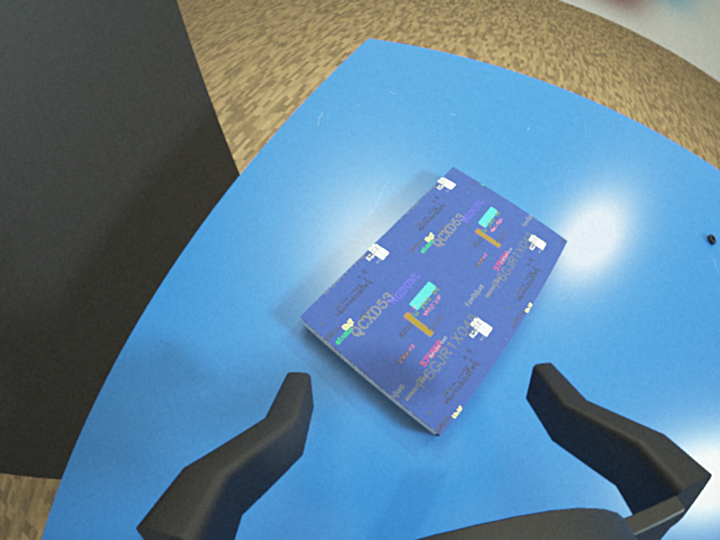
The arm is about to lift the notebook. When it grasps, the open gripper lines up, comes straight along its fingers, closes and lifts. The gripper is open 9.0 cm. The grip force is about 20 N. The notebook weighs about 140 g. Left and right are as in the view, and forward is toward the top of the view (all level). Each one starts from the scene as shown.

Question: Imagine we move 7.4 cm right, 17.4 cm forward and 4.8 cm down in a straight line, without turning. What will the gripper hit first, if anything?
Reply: The notebook

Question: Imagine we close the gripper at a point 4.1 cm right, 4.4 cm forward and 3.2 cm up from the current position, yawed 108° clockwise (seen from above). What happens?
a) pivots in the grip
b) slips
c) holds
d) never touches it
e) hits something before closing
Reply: d

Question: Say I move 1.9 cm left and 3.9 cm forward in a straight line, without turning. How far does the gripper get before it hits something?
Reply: All the way

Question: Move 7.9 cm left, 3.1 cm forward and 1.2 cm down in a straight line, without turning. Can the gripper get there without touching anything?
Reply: Yes

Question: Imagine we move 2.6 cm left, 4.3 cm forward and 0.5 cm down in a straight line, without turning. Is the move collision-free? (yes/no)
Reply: yes
